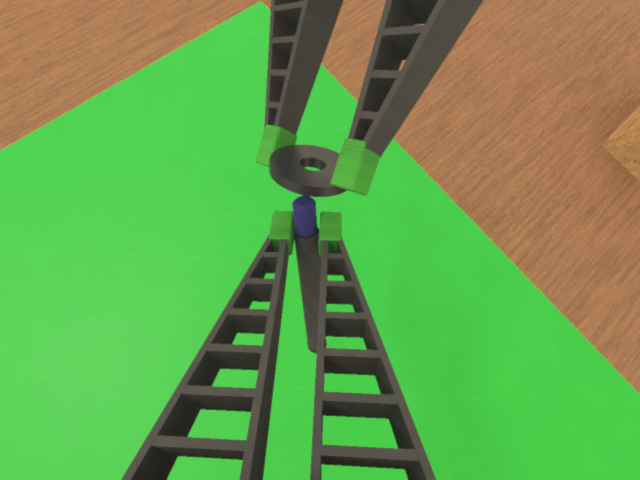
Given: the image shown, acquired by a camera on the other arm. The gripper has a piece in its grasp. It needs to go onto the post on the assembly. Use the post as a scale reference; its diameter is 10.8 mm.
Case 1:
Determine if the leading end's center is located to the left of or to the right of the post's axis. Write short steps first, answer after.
Leading end at (311, 173), post at (303, 200)
Gap along the axis ≈ 12.3 mm
Pushed straight on, it lands at (313, 197)
Its miss has a component of 9.6 px right
Scale that way ≈ 2.22 px/mm
Offset = 9.6 / 2.22 = 4.3 mm
Final answer: Right
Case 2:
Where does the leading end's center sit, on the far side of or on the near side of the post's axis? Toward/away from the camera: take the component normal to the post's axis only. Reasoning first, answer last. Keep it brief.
Leading end at (311, 173), post at (303, 200)
Gap along the axis ≈ 12.3 mm
Pushed straight on, it lands at (313, 197)
Its miss has a component of 2.0 px to the far side
Scale that way ≈ 1.24 px/mm
Offset = 2.0 / 1.24 = 1.6 mm
Final answer: Far side
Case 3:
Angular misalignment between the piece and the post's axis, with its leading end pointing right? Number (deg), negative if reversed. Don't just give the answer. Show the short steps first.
Leading end at (311, 173)
10 mm back along its center line: (314, 152)
If it were straight, that would be at (309, 152)
The difference has a component of 4.8 px right
At about 2.44 px/mm, that's 4.8 / 2.44 = 2.0 mm
Its back end leans asin(2.0 / 10) = 12° that way, so its leading end points left
Final answer: -12
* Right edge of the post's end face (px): (312, 199)
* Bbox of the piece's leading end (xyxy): [268, 153, 352, 197]
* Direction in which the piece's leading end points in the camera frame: [-0.15, 0.77, 0.62]
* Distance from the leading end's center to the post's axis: 4.6 mm
